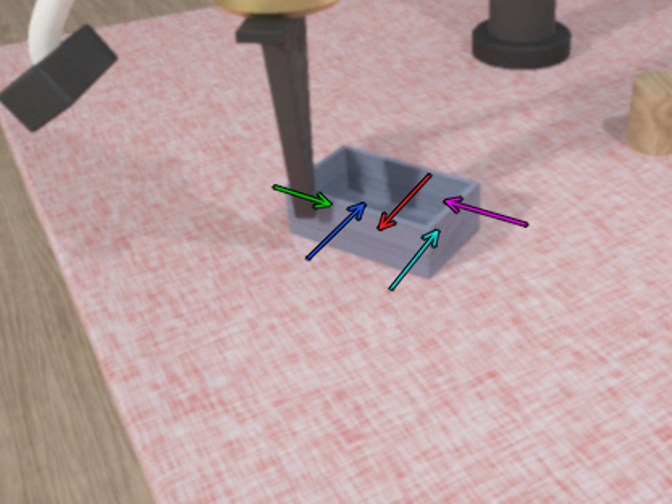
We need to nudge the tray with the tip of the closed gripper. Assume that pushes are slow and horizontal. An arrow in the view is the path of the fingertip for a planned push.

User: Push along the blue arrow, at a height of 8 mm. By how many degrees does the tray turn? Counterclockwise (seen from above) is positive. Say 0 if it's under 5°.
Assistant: -37
